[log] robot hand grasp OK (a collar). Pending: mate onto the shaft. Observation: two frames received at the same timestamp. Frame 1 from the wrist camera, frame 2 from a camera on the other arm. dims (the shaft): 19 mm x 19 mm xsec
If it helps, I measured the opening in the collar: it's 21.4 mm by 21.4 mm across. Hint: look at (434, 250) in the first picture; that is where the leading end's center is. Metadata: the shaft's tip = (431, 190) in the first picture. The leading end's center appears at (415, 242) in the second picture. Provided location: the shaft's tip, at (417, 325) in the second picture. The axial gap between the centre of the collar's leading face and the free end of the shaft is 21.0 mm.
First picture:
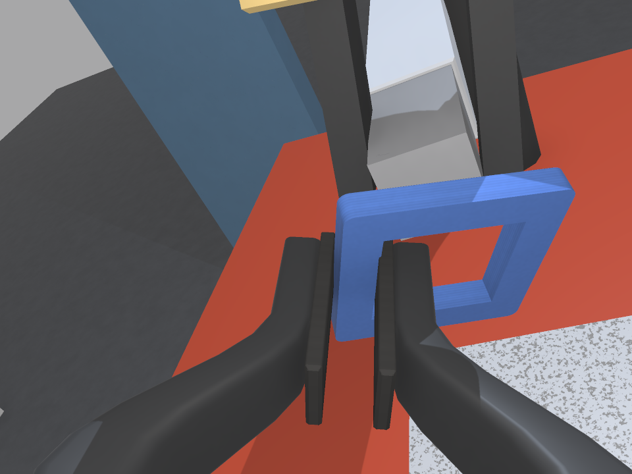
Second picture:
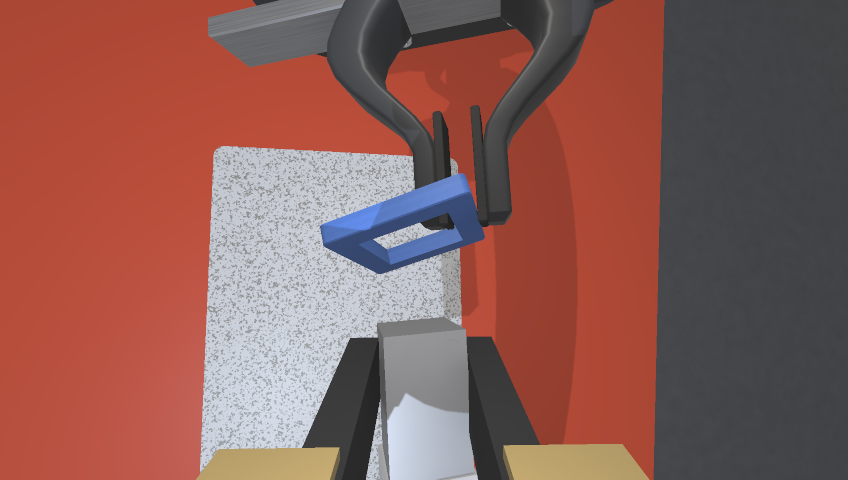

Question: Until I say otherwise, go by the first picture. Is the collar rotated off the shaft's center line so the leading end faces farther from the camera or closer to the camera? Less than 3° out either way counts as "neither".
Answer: Closer
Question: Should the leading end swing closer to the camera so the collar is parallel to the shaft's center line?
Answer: No
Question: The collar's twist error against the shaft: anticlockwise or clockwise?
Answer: The twist error is clockwise.
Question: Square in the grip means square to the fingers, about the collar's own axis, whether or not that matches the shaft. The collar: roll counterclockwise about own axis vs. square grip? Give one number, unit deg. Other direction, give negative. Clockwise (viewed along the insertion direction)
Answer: -2
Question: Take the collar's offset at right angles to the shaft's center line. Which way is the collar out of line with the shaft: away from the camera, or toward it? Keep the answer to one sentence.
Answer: It is out of line toward the camera.
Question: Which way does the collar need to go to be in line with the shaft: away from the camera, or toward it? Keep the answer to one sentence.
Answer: It needs to go away from the camera.
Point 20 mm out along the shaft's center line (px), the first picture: (438, 255)
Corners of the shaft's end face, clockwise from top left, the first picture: (367, 165), (466, 132), (493, 213), (401, 240)
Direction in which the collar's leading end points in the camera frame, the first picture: [-0.18, -0.77, 0.62]
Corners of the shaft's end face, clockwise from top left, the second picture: (376, 323), (444, 316), (465, 329), (383, 337)
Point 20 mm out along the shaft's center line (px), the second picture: (413, 246)
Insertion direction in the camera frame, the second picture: [0.05, 1.00, -0.06]
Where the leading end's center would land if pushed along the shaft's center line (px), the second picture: (420, 327)
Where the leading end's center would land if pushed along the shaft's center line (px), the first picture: (427, 182)
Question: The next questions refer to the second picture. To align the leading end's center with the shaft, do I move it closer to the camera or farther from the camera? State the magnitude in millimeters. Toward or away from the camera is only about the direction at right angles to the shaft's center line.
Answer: Farther, 1.9 mm
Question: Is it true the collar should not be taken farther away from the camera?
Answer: No
